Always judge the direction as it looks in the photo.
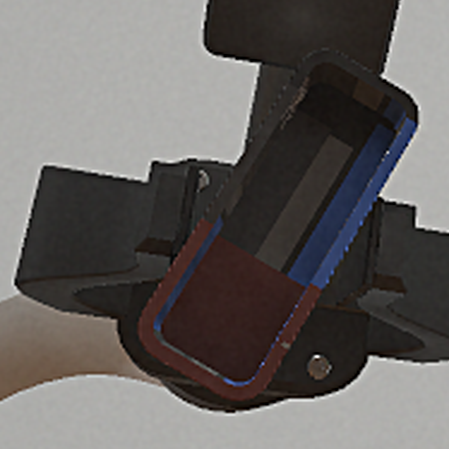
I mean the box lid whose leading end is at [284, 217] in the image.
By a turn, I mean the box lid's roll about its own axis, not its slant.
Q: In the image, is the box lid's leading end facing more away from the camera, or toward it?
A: Toward
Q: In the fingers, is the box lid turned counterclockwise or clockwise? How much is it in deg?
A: Clockwise, 22°
